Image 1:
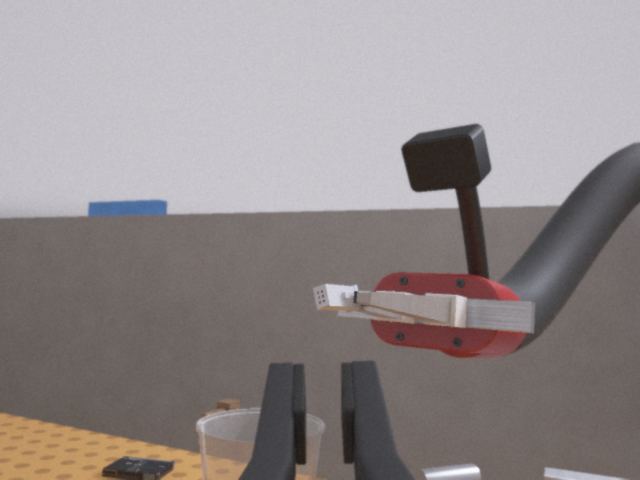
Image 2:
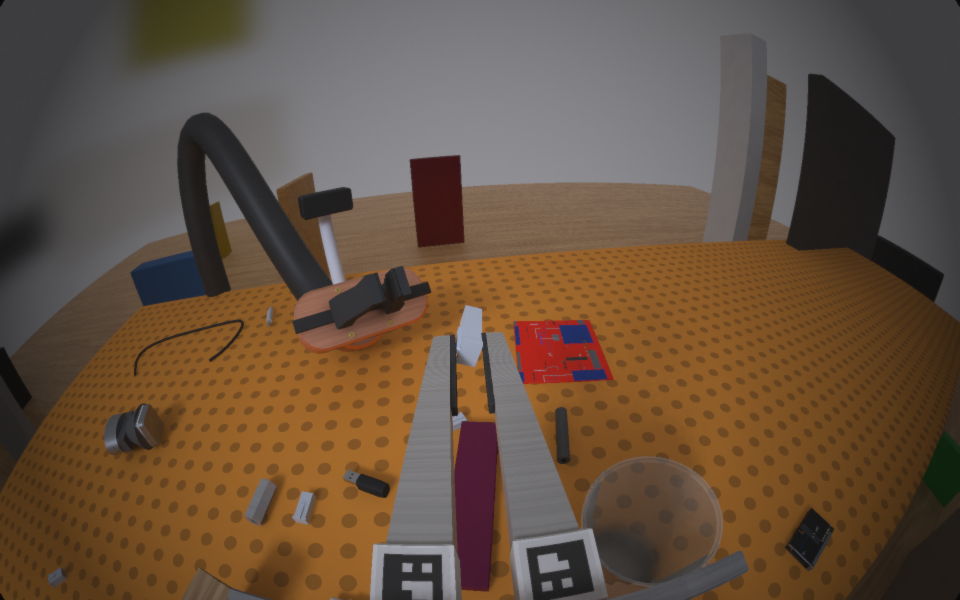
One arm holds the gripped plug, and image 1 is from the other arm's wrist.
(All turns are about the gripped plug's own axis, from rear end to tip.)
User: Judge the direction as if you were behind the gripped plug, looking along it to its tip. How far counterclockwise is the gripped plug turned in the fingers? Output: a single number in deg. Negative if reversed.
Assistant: -17.9

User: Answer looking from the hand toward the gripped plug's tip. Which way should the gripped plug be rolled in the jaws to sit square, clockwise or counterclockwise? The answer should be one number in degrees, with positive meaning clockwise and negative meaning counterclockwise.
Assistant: -17.9

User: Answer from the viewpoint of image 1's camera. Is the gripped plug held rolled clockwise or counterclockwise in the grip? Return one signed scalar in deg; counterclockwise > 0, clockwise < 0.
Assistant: 17.9
